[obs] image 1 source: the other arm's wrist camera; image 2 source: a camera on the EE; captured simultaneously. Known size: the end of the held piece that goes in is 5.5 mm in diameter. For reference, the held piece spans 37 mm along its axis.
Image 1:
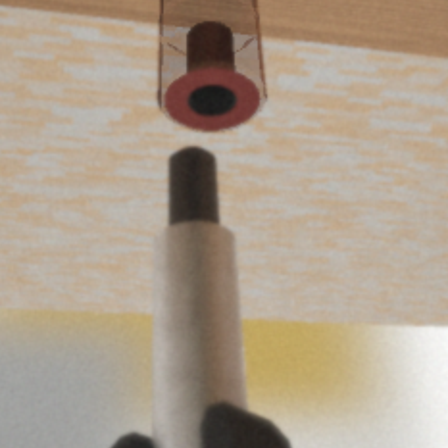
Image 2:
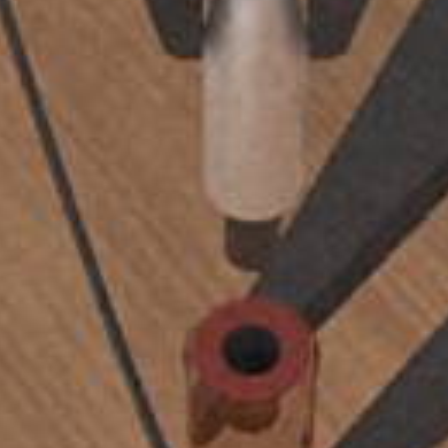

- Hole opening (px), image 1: (212, 100)
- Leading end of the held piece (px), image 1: (192, 156)
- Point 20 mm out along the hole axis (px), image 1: (217, 242)
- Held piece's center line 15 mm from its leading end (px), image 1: (195, 278)
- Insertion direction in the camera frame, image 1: [-0.03, -0.73, 0.68]
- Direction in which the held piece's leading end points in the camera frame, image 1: [-0.04, -0.74, 0.67]
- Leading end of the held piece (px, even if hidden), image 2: (252, 253)
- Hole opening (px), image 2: (251, 349)
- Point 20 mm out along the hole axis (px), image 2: (253, 226)
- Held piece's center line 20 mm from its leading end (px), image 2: (254, 117)
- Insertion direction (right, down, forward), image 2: [0.00, 0.66, 0.75]
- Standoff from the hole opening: 10.7 mm
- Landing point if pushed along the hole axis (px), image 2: (251, 317)
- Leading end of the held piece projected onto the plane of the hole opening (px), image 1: (191, 85)
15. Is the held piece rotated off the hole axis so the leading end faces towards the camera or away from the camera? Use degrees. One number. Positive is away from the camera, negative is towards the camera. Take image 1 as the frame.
-1
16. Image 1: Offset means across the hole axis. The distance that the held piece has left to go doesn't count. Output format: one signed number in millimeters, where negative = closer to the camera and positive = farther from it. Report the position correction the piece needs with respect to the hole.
3.1
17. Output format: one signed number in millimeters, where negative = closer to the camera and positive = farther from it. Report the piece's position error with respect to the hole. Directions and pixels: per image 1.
-3.1
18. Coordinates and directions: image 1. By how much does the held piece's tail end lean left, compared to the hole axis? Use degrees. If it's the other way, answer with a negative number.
-1
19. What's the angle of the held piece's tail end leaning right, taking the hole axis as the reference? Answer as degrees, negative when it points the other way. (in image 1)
1
